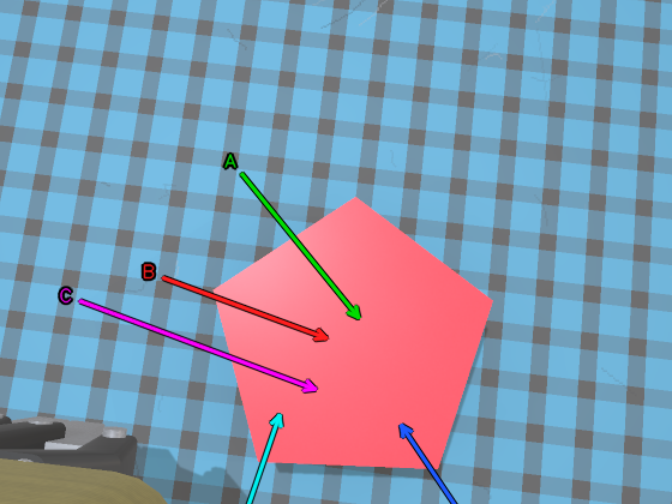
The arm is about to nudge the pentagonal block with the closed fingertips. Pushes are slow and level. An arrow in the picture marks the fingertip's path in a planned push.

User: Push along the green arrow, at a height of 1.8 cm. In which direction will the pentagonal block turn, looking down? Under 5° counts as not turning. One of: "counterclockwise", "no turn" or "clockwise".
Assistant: clockwise
